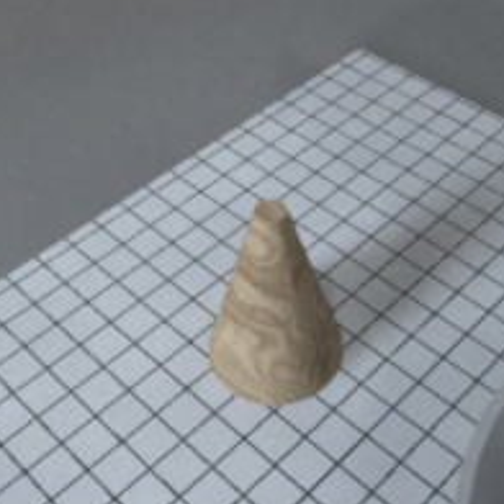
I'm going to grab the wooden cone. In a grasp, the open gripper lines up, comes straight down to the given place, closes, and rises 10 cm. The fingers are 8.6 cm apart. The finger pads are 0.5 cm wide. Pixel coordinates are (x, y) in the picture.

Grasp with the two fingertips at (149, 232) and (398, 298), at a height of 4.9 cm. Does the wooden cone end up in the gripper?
Yes.
